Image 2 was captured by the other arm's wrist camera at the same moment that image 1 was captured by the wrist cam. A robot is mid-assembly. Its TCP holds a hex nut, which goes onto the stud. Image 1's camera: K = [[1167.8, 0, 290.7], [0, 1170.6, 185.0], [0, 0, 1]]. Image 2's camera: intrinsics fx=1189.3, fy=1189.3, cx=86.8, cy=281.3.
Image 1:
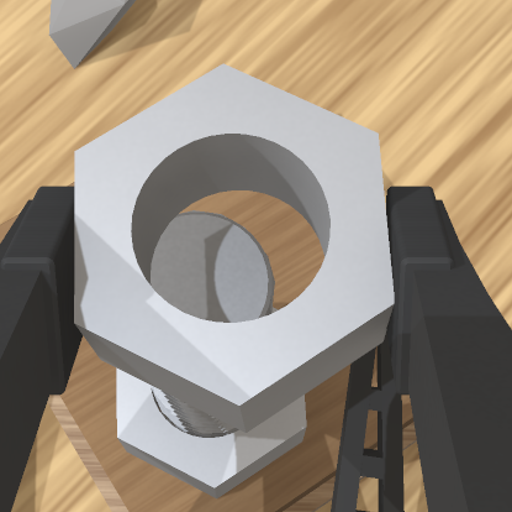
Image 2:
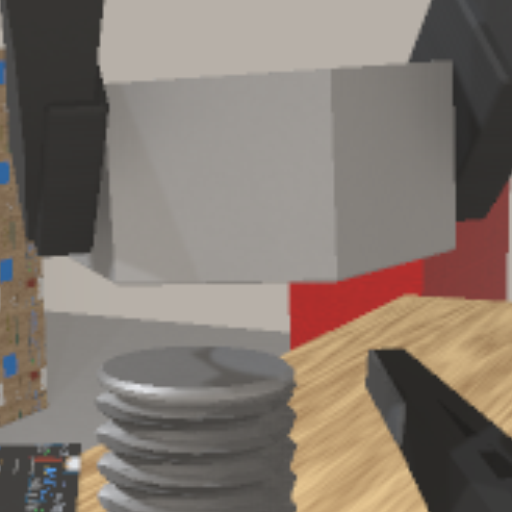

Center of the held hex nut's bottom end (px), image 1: x=238, y=272
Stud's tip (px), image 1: x=195, y=282
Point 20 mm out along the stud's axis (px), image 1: x=189, y=240
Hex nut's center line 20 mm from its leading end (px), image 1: x=231, y=226
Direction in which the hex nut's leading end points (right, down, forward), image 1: [0.00, 0.36, 0.93]
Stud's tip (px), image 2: x=194, y=365
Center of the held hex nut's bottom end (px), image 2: x=253, y=254
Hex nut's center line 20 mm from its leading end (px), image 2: x=245, y=77
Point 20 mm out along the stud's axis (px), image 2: x=191, y=195
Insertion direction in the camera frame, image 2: [0.03, 0.99, 0.16]
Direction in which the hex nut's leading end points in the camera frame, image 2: [0.07, 0.98, 0.16]
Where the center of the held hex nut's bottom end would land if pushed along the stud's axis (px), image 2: x=254, y=366
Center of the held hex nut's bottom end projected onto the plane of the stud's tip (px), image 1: x=239, y=297
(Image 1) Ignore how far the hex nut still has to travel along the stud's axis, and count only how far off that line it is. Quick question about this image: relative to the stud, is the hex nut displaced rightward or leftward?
It's displaced rightward.
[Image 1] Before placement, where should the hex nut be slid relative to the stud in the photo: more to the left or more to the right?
It should be slid more to the left.
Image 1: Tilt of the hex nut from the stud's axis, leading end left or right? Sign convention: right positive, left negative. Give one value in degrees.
2.1
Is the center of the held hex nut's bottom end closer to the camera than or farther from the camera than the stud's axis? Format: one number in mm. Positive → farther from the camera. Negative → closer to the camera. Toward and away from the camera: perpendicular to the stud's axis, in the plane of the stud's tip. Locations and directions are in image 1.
-3.0
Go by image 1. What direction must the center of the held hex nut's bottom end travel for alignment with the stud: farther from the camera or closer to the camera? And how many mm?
Farther, 3.0 mm
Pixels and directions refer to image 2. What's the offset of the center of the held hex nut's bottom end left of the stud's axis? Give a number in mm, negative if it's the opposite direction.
-6.9
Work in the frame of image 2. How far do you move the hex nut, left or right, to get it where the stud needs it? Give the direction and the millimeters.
6.9 mm left
